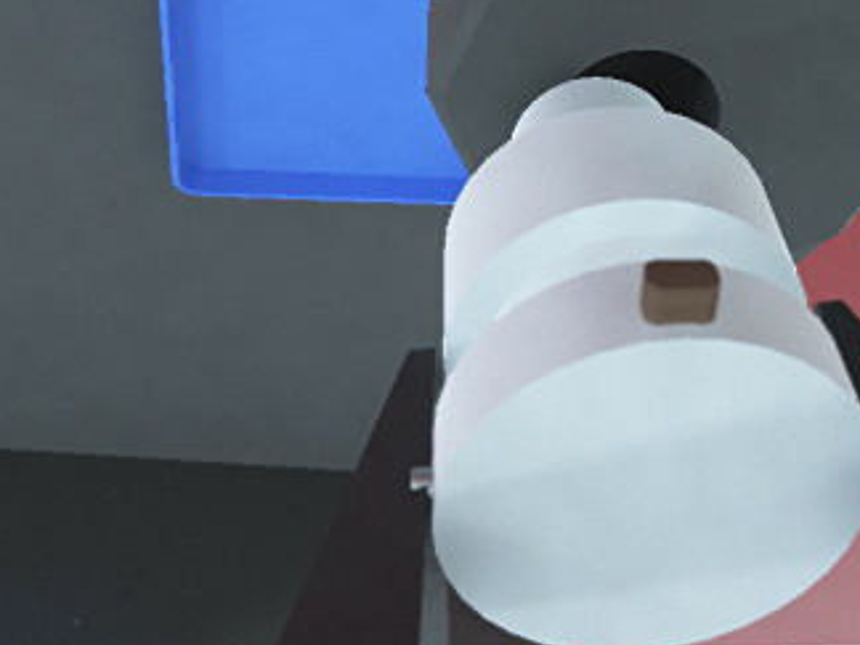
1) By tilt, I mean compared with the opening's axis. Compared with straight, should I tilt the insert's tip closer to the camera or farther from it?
Closer to the camera.
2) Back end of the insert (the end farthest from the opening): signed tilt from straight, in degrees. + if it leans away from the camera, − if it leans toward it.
-6°
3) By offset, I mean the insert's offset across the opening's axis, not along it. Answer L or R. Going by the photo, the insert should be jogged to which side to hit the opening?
R
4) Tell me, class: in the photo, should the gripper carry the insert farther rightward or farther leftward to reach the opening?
It should carry it farther rightward.
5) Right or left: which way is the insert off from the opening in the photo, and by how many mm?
Left, 6.2 mm
